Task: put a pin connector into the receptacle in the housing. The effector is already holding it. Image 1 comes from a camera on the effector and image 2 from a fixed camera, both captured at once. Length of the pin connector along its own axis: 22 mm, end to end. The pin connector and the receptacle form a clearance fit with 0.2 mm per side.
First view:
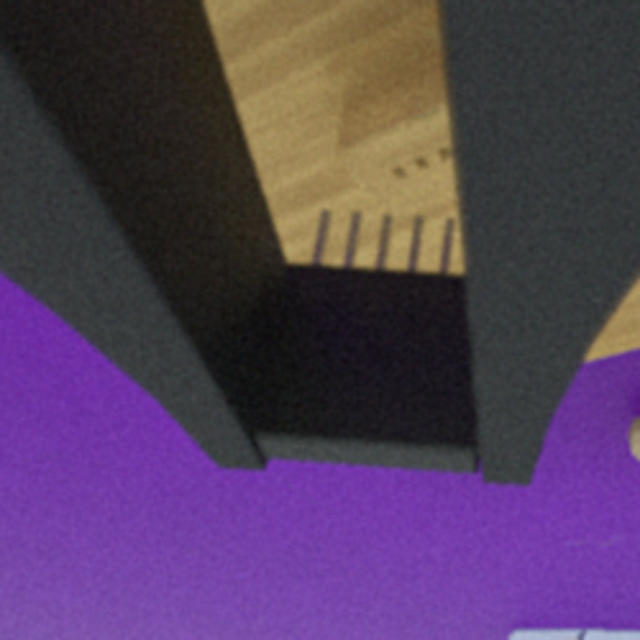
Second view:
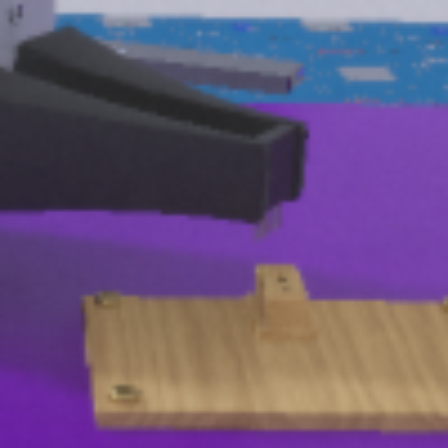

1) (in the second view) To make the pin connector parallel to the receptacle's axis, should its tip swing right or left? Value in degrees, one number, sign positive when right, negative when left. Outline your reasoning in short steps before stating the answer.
Tip at [266, 234]
20 mm back along its center line: [272, 142]
If it were straight, that would be at [272, 142]
The difference has a component of 0.1 px right
At about 4.79 px/mm, that's 0.1 / 4.79 = 0.0 mm
Its back end leans asin(0.0 / 20) = 0° that way
Answer: 0
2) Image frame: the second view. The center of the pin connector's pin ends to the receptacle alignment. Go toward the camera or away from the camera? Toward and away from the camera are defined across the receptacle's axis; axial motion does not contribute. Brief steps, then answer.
The second view: tip at [266, 234], receptacle at [281, 279]
The first view: tip at [404, 217], receptacle at [457, 150]
Let g be the gap along the axis, d the offset away from the second view's camera, and s the offset to the right in the second view
s ≈ -3.8 mm
In the second view it looks 9.2 mm out along the axis: 0.95 g + 0.3 d = 9.2
In the first view it looks -3.6 mm across the axis (right is positive): 0.86 d + 0.52 s = -3.6
Solving: g = 10.3 mm, d = -1.9 mm
Answer: Away
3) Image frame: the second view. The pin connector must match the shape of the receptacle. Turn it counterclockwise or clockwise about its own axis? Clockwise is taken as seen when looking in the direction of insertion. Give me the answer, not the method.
Counterclockwise
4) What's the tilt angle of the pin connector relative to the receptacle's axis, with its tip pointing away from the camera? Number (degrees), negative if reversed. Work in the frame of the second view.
1
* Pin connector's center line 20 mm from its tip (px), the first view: [371, 433]
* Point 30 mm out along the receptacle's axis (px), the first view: [419, 450]
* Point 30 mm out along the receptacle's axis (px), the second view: [290, 142]
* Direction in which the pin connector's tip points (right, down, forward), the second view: [-0.07, 0.98, 0.18]
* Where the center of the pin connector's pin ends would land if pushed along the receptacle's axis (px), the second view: [263, 281]
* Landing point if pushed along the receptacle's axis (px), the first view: [418, 121]
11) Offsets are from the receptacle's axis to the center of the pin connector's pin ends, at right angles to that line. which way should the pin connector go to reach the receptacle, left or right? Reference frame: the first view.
right
